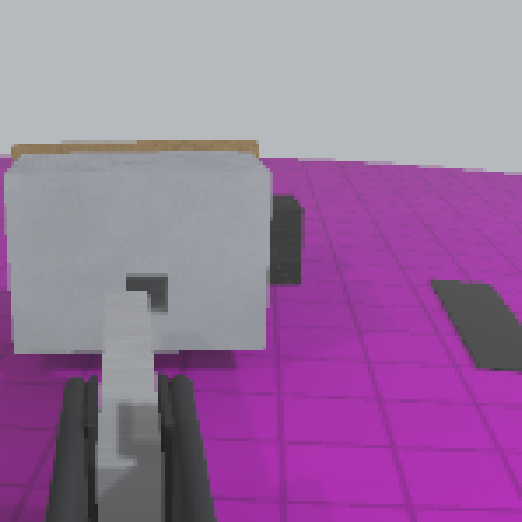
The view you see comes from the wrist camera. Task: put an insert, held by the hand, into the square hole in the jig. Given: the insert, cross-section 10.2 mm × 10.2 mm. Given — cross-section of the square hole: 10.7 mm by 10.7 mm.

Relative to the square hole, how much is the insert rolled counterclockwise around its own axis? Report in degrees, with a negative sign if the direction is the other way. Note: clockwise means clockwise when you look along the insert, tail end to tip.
0.0
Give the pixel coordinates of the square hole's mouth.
(147, 294)
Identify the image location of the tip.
(127, 309)
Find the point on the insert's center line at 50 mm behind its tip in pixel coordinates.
(128, 392)
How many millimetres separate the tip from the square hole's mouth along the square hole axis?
Hard to tell at this size: roughly 0 to 16 mm. A closer look would settle it.
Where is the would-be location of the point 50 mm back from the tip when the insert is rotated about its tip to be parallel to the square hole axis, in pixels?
(128, 392)
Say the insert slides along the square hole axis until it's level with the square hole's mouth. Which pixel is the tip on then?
(126, 295)
